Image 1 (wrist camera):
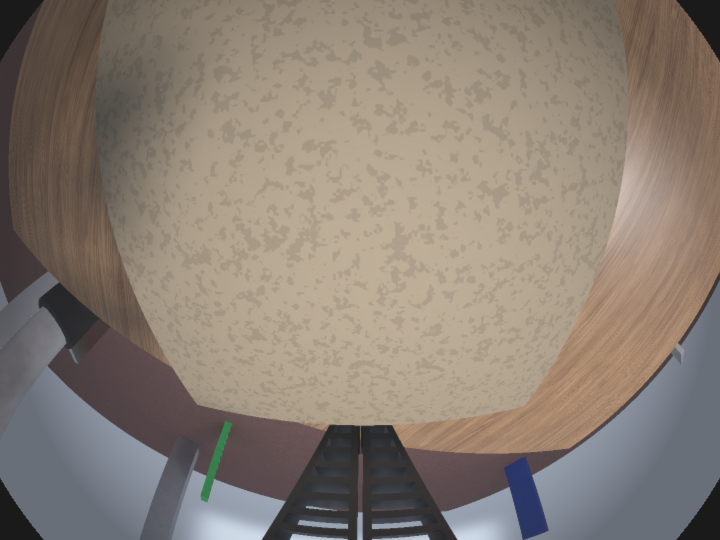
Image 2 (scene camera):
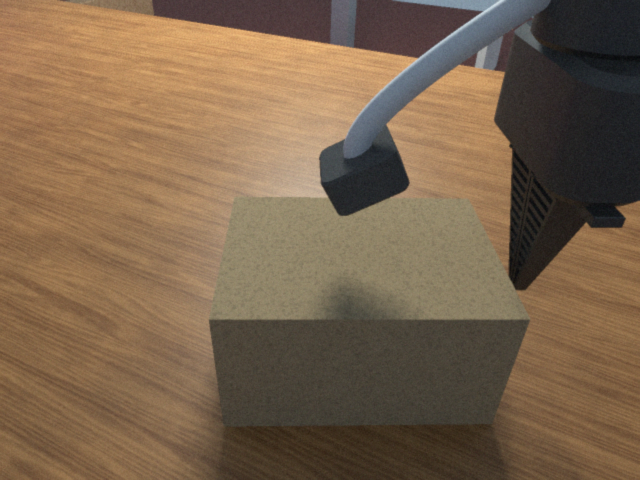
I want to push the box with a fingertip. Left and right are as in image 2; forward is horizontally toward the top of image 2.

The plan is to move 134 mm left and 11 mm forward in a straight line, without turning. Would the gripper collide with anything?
Yes
